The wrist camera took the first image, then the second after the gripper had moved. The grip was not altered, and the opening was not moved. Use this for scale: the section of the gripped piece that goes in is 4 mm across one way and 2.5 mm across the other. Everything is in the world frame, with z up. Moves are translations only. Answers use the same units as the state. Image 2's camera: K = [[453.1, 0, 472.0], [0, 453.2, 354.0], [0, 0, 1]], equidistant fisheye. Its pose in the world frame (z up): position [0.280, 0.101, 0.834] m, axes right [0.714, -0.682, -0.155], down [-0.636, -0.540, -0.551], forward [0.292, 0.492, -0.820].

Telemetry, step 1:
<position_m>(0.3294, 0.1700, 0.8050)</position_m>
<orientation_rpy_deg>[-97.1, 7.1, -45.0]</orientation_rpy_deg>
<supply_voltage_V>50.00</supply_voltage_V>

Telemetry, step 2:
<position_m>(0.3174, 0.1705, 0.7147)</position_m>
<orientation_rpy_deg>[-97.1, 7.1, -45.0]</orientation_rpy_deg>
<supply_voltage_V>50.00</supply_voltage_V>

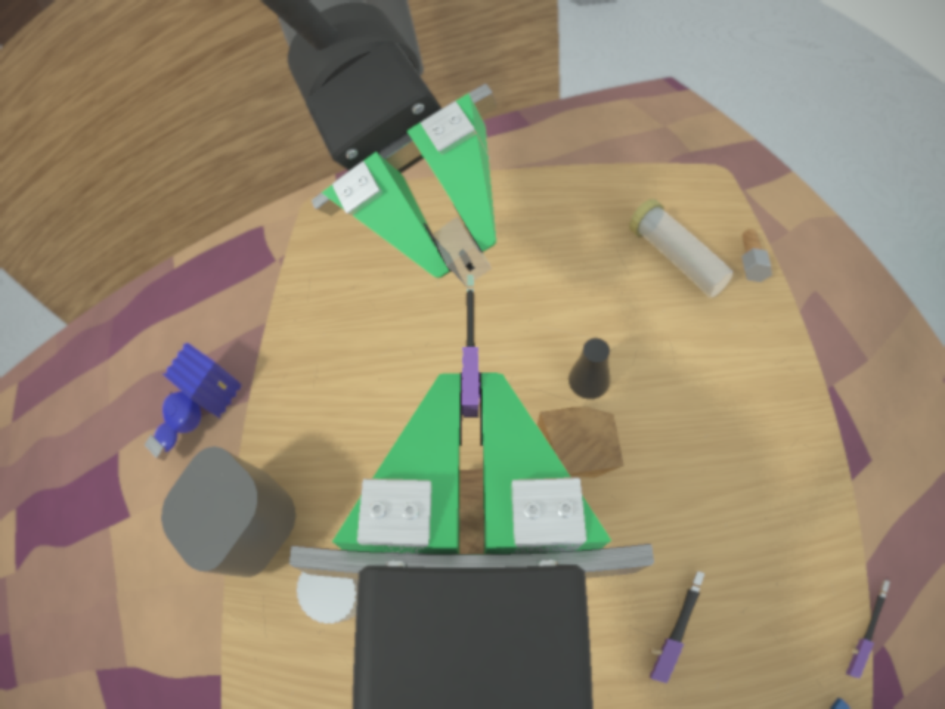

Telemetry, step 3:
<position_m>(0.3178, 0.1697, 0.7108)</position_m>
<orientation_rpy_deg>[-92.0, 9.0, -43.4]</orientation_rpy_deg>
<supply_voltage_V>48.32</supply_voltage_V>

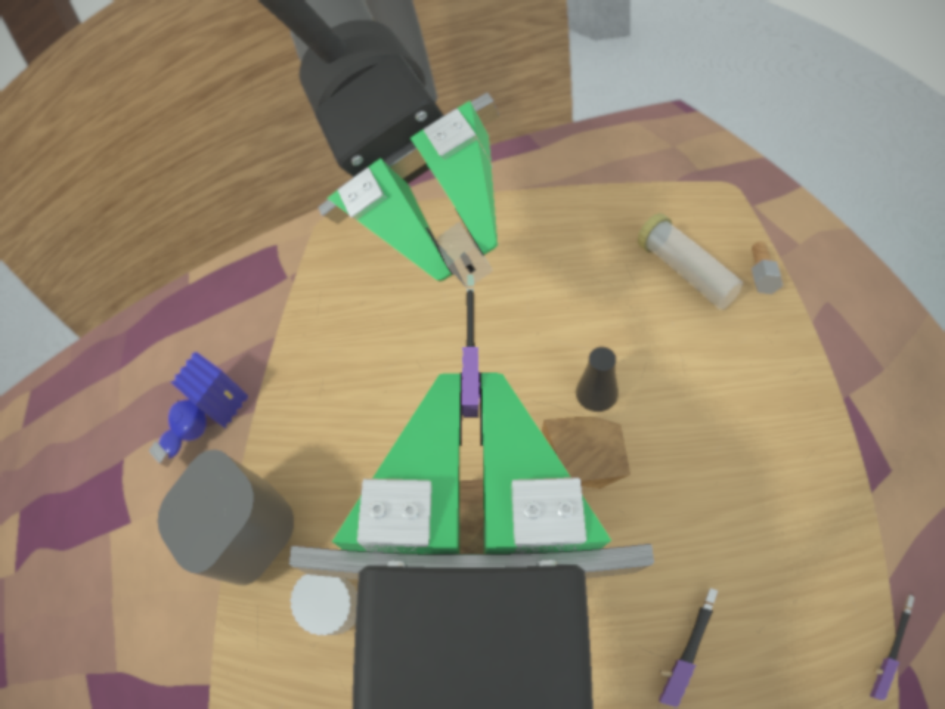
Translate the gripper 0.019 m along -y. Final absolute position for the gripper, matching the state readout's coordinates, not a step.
(0.3178, 0.1507, 0.7108)
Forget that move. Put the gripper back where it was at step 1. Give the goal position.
(0.3294, 0.1700, 0.8050)
